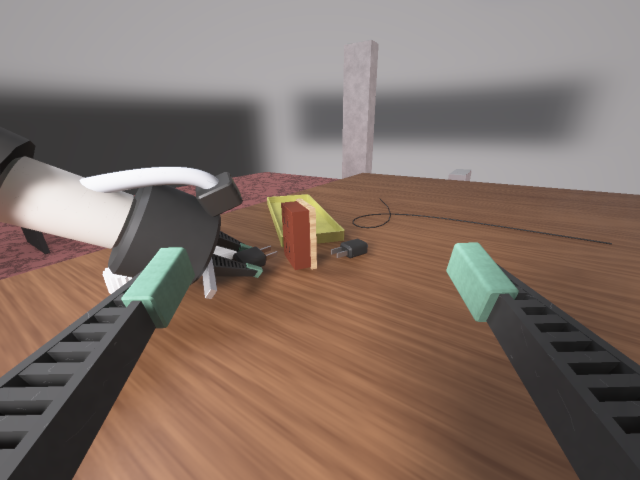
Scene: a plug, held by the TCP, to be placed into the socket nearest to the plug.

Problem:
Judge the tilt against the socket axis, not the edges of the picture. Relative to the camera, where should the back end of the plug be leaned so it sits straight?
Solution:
Away from the camera
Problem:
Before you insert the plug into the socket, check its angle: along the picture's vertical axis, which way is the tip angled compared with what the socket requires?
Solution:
Up
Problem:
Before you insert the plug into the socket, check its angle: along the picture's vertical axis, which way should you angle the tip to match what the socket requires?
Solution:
Down
